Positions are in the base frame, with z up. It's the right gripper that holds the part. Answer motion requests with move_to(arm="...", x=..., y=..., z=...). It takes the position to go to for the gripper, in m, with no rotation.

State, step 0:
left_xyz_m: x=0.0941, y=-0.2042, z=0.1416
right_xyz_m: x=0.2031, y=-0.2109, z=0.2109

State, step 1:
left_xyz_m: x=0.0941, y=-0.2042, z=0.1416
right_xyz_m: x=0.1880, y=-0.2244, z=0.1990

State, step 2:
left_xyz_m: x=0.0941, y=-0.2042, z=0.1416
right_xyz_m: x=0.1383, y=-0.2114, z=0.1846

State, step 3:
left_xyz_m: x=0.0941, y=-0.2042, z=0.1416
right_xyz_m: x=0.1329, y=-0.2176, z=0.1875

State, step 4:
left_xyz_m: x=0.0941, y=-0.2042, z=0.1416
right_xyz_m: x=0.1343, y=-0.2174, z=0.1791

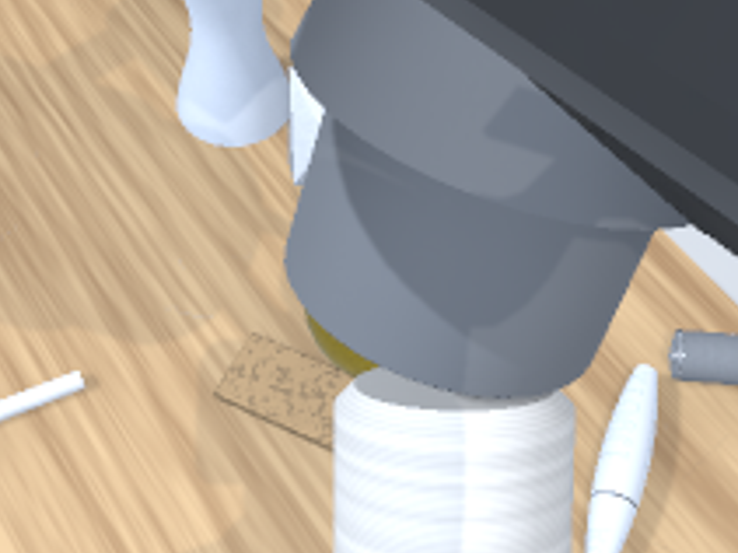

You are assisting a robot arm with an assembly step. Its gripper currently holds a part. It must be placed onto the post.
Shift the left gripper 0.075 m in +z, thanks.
move_to(arm="left", x=0.0941, y=-0.2042, z=0.2166)
